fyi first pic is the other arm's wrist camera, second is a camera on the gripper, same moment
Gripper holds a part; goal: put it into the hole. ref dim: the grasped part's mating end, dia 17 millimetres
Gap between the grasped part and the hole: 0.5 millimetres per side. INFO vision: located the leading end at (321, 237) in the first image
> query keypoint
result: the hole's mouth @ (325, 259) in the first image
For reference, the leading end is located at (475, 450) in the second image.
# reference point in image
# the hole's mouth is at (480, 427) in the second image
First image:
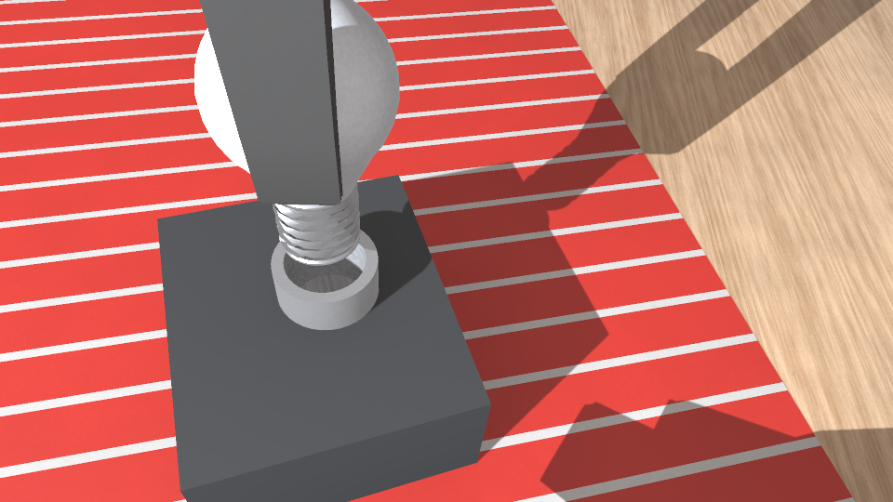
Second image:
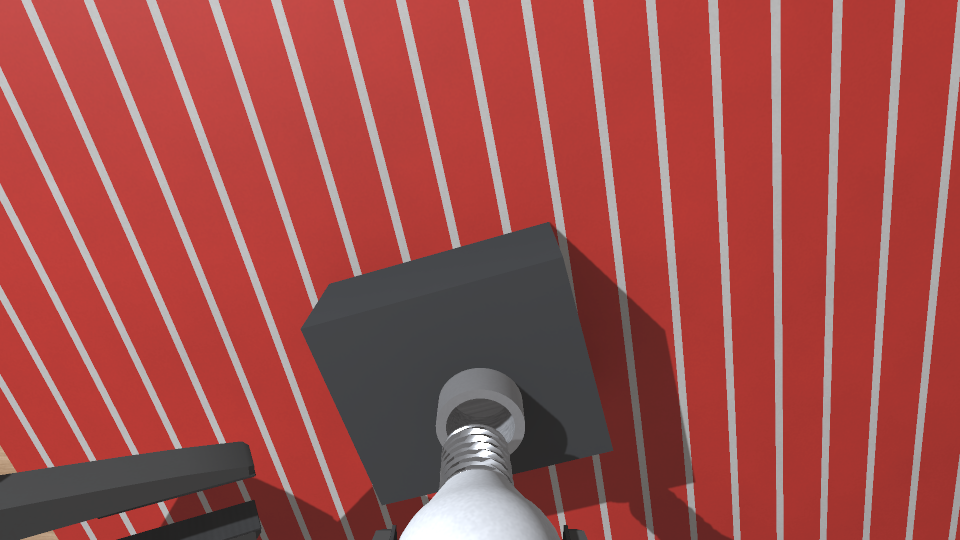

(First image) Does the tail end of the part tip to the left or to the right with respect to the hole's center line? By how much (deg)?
left, 1°
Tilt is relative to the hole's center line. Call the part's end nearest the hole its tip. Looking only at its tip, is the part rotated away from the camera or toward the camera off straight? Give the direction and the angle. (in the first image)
Toward the camera, 2°
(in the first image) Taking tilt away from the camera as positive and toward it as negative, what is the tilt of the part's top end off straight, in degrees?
+2°
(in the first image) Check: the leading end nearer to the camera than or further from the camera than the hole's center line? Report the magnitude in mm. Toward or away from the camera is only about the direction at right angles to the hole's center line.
nearer, 1.3 mm
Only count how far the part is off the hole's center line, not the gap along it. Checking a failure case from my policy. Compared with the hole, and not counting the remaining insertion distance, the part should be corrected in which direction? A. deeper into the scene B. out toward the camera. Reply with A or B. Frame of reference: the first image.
A
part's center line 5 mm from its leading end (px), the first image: (318, 220)
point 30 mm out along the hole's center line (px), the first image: (312, 159)
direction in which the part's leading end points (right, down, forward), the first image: [-0.04, 0.66, 0.75]
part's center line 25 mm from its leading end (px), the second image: (478, 529)
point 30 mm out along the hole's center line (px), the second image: (480, 515)
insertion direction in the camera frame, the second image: [0.00, -0.36, 0.93]
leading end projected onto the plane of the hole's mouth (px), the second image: (475, 427)
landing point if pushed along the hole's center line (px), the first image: (324, 264)
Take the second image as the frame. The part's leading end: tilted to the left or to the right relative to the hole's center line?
left
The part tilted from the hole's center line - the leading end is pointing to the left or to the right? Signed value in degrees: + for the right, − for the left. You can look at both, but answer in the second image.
-2
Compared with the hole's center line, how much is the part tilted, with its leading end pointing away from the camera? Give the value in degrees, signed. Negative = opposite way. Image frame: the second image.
1
